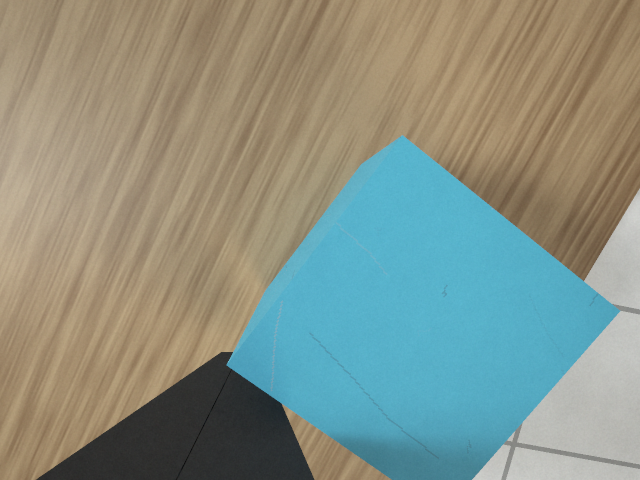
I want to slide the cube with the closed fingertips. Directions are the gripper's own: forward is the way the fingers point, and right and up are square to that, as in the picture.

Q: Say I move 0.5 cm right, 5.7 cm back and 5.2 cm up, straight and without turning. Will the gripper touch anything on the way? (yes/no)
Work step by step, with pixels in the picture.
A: Path of the gripper's tip: (242, 368) to (95, 248)
Height above the table: 1.2 cm to 7.8 cm
After 1.0 cm, a finger hits the cube at (279, 401).
Answer: yes
